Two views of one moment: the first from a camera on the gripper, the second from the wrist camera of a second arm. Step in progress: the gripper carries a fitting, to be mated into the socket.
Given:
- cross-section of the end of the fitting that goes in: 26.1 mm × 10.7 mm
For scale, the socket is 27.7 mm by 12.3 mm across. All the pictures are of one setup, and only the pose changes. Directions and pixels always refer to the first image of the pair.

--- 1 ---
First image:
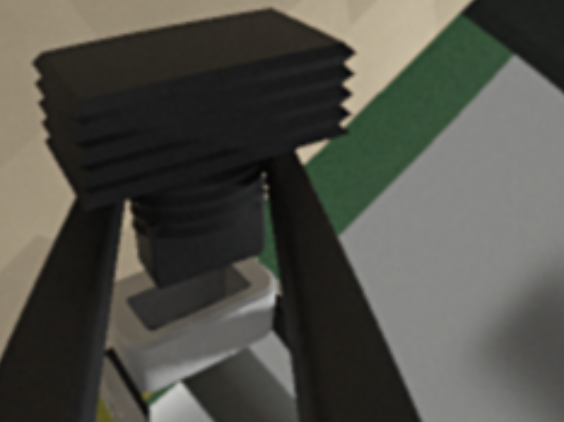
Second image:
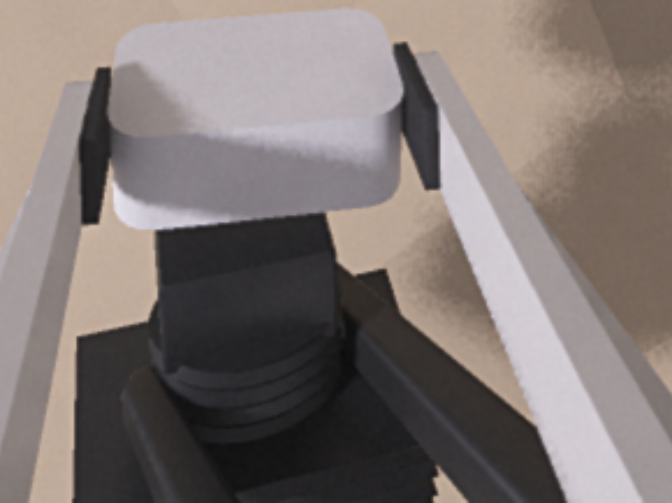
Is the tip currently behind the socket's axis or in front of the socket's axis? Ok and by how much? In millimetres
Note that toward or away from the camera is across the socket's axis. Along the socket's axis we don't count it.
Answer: behind, 0.1 mm

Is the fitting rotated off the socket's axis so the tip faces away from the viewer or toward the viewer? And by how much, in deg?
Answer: toward, 2°

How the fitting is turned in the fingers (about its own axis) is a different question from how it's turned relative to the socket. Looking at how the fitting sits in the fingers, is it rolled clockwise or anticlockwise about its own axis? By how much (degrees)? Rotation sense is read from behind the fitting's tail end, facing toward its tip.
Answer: anticlockwise, 26°
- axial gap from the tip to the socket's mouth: 10.4 mm

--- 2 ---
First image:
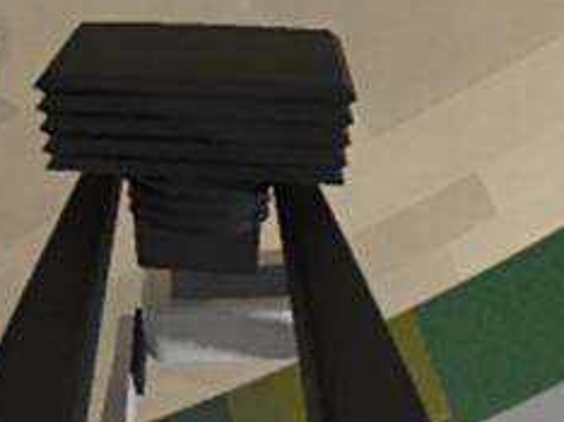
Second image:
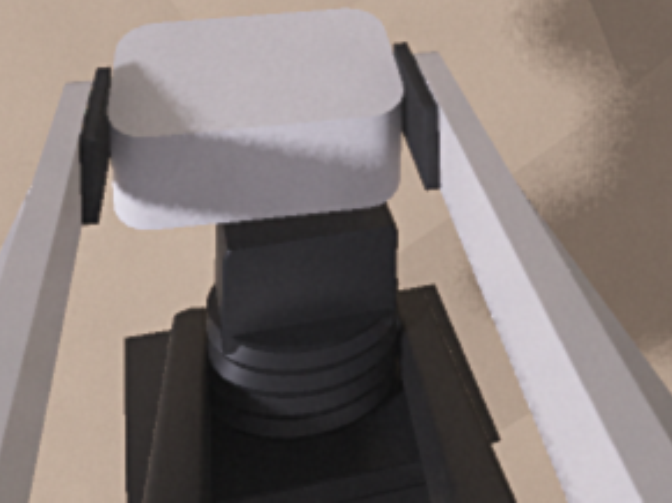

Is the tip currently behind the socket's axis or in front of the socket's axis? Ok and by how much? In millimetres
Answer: in front, 0.7 mm

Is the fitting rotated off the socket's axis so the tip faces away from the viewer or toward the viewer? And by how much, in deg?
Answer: away, 5°

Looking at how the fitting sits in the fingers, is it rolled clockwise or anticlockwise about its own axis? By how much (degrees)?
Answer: clockwise, 5°
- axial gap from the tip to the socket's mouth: 7.9 mm

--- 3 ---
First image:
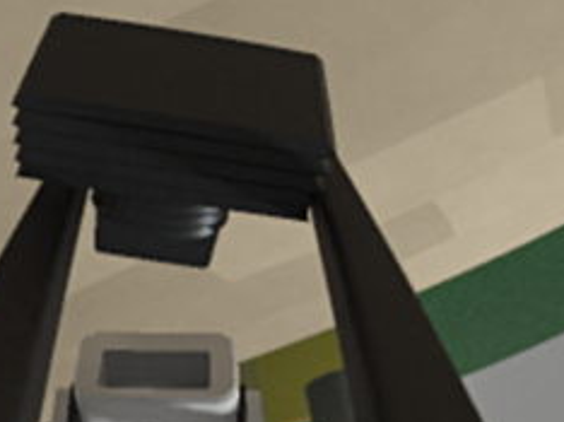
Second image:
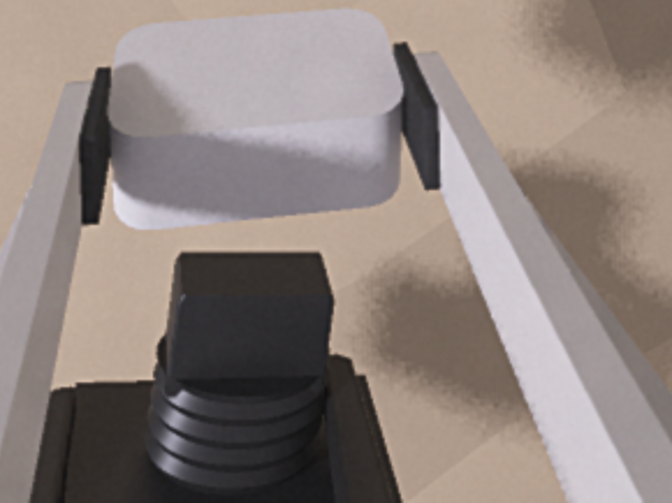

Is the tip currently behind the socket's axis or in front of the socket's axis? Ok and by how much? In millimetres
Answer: behind, 11.0 mm

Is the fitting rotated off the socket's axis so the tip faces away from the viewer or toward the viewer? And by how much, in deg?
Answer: away, 13°

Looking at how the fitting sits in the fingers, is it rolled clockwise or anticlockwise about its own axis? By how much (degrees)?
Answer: clockwise, 4°
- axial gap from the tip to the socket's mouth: 31.6 mm

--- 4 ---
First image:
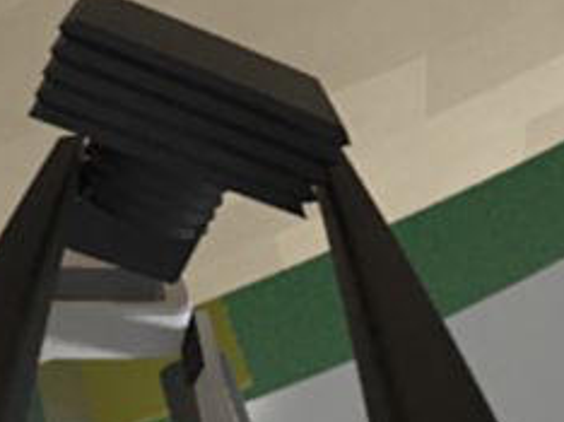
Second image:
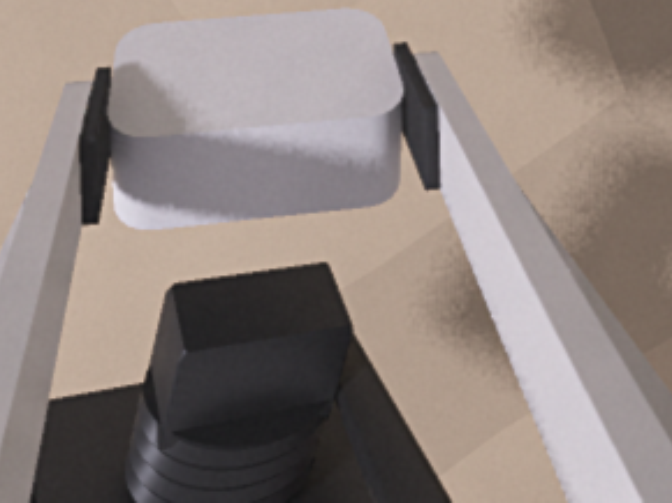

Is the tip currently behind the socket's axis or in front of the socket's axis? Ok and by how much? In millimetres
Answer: in front, 7.2 mm

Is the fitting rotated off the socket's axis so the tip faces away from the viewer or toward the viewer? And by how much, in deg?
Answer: toward, 3°

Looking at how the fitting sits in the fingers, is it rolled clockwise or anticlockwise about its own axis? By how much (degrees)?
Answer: anticlockwise, 1°
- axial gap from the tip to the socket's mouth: 16.0 mm

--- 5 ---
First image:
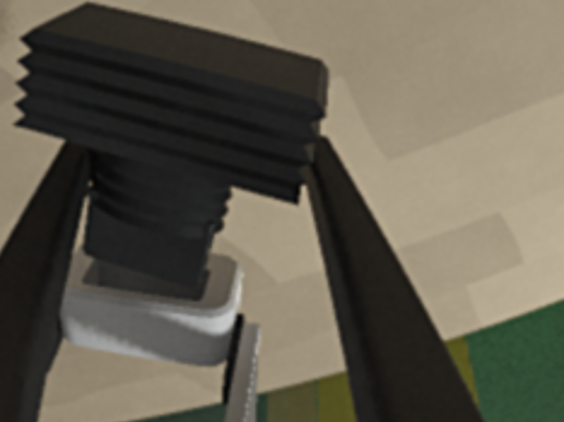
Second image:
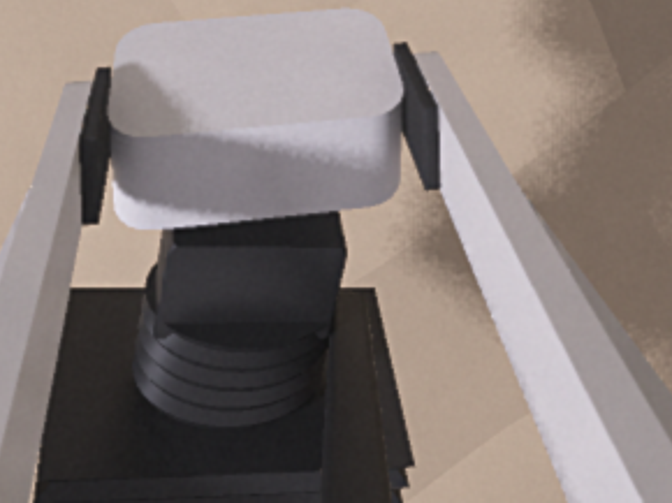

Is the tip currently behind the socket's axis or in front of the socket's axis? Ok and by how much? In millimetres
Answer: in front, 2.1 mm

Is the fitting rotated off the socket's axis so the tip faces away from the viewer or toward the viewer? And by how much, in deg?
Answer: away, 1°

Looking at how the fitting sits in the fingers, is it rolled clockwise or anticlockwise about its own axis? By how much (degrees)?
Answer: clockwise, 13°
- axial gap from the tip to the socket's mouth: 6.3 mm
